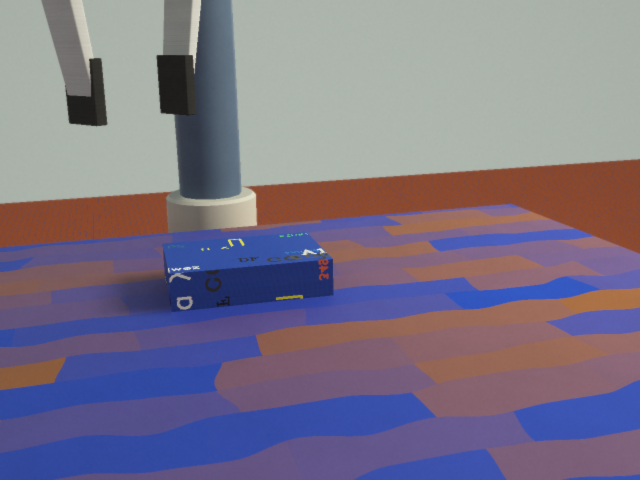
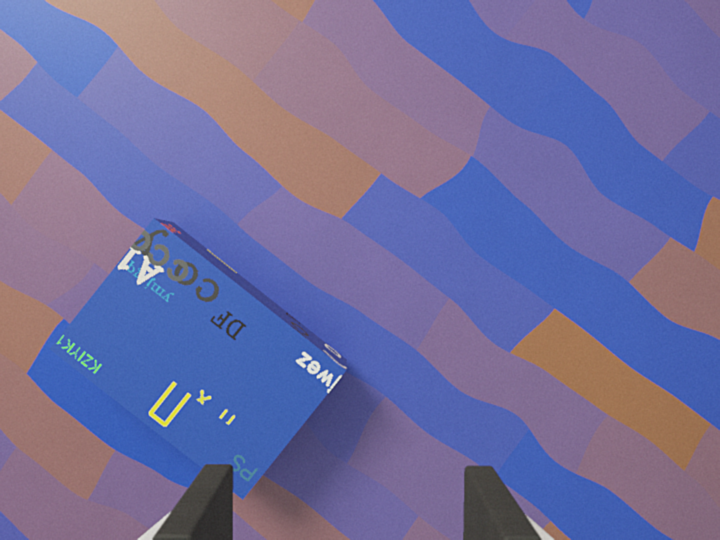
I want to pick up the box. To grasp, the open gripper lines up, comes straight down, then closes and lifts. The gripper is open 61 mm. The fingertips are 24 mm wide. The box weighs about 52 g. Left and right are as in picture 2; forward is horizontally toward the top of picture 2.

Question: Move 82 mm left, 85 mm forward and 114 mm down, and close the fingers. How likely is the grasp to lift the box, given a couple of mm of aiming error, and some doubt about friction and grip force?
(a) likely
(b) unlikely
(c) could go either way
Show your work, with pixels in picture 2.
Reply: Open fingertips: (112, 222) and (241, 224)
Their height above the table: 9 mm
Way in: clear.
The fingers overlap it by 17 mm from their tips.
They meet a corner or a slope.
That's too steep for friction to hold.
Answer: b
